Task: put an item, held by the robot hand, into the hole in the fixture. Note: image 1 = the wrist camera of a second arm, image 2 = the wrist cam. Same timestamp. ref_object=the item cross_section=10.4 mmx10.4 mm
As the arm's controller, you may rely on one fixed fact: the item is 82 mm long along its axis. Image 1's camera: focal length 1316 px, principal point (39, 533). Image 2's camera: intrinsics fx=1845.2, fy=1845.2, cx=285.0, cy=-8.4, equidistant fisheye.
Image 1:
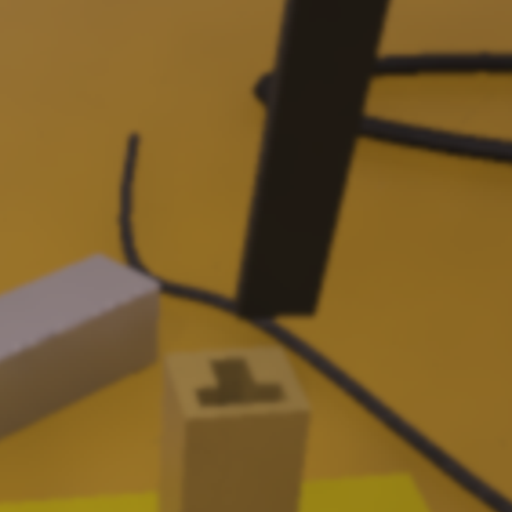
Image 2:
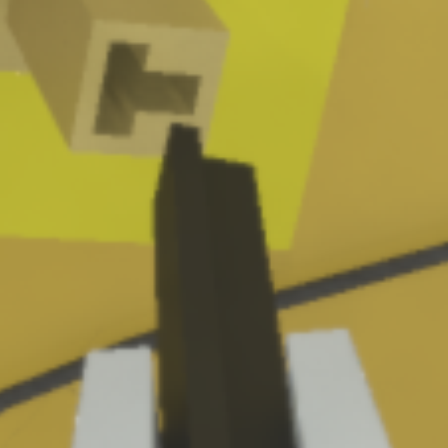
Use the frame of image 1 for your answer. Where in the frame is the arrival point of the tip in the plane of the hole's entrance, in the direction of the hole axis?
(262, 359)

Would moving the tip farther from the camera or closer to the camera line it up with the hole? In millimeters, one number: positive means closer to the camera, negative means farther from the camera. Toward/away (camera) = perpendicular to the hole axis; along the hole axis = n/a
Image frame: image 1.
6.1

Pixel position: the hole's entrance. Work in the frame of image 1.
(235, 380)

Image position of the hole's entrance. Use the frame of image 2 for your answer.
(149, 91)

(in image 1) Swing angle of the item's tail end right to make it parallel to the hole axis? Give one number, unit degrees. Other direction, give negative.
-4

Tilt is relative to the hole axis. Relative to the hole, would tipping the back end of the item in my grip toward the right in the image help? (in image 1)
No

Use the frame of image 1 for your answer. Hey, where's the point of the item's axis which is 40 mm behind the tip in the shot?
(323, 17)

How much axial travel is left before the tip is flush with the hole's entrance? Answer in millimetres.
10.2 mm

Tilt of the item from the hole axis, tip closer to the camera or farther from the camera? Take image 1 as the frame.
farther

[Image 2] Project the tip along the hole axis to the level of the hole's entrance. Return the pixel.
(182, 132)

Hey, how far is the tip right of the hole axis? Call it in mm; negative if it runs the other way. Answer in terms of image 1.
3.4

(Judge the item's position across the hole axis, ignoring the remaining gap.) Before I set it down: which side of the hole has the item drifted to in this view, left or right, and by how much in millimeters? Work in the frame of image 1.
Right, 3.4 millimeters

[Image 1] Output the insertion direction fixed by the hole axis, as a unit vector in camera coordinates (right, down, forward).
[0.02, 0.78, 0.62]

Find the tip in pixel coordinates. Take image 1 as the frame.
(268, 293)

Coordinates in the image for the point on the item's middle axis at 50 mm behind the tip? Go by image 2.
(228, 402)

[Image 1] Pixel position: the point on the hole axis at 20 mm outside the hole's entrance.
(246, 245)

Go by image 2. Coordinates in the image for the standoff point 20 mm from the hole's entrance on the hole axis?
(196, 166)

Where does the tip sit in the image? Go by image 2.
(206, 170)

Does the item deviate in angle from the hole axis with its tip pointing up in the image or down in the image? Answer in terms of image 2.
down

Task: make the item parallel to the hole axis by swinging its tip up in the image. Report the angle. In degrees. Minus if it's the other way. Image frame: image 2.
3
